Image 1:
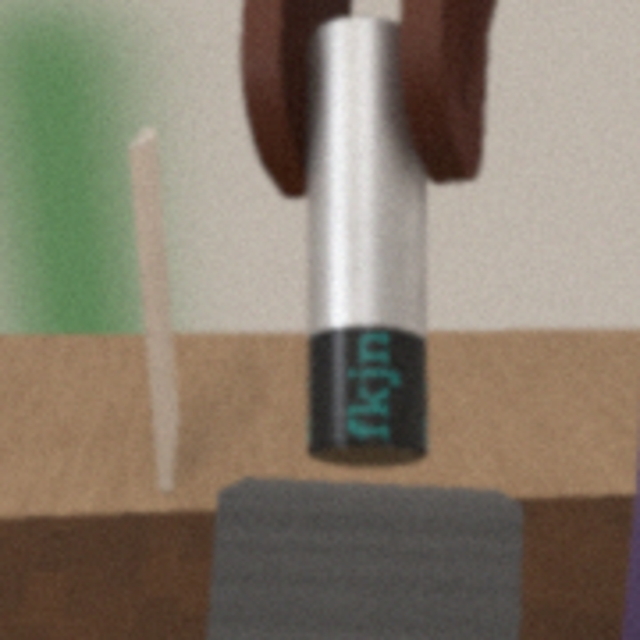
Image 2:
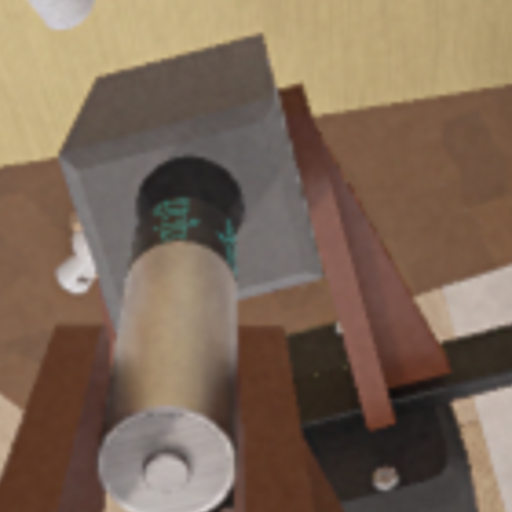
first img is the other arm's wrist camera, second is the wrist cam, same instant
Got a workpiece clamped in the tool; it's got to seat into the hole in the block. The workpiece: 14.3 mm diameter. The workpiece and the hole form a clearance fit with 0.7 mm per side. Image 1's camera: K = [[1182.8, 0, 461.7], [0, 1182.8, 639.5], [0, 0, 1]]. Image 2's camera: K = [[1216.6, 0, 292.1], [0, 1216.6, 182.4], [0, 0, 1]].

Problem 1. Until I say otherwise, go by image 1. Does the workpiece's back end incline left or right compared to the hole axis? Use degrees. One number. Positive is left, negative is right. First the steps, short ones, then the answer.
Tip at (367, 457)
50 mm back along its center line: (367, 47)
If it were straight, that would be at (387, 80)
The difference has a component of 20.8 px left
At about 8.11 px/mm, that's 20.8 / 8.11 = 2.6 mm
Its back end leans asin(2.6 / 50) = 3° that way, so its tip points right
So: +3
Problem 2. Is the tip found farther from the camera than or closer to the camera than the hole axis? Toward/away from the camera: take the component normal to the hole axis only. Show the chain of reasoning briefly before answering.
Image 1: tip at (367, 457), hole at (376, 518)
Image 2: tip at (184, 242), hole at (189, 208)
Let g be the gap along the axis, d the offset away from image 1's camera, and s the offset to the right in image 1
s ≈ -1.4 mm
In image 1 it looks 7.2 mm out along the axis: 0.96 g - 0.27 d = 7.2
In image 2 it looks 4.8 mm out along the axis: 0.3 g - 0.88 d - 0.36 s = 4.8
Solving: g = 6.8 mm, d = -2.6 mm
So: closer
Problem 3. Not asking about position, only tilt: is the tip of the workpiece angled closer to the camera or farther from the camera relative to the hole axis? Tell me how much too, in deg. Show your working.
Tip at (367, 457)
50 mm back along its center line: (367, 47)
If it were straight, that would be at (387, 80)
The difference has a component of 34.8 px closer to the camera
At about 5.26 px/mm, that's 34.8 / 5.26 = 6.6 mm
Its back end leans asin(6.6 / 50) = 8° that way, so its tip points farther from the camera
So: 8° farther
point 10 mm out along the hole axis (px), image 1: (380, 439)
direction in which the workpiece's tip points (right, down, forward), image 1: [0.00, 1.00, -0.04]
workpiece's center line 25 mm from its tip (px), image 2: (177, 337)
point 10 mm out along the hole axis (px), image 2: (188, 230)
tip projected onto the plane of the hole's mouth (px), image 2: (186, 227)
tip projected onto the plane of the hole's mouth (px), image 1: (365, 512)
